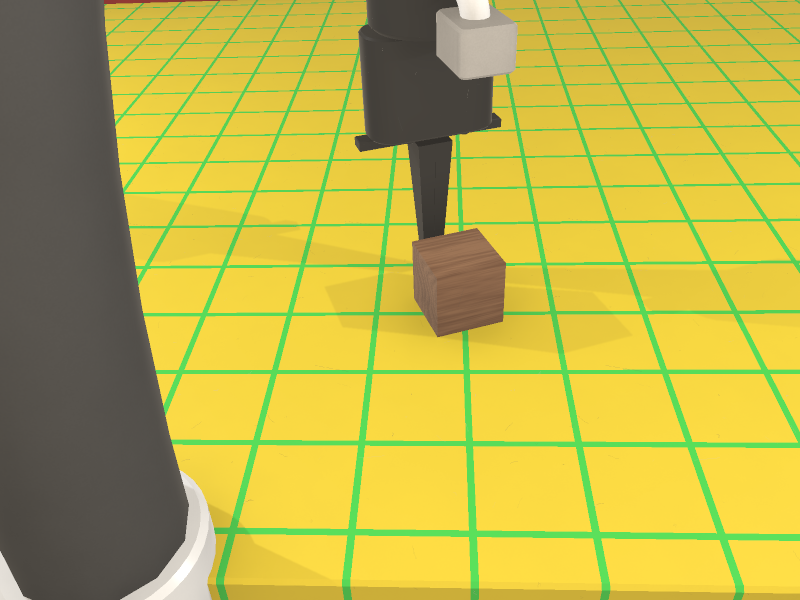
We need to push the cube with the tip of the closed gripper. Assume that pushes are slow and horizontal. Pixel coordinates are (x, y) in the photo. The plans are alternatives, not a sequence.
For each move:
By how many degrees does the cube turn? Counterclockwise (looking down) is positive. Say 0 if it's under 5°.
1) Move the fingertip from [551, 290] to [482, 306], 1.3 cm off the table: -23
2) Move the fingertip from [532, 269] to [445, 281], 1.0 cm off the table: 37
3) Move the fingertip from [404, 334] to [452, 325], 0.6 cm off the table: 23
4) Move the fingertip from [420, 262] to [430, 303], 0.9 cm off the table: 32
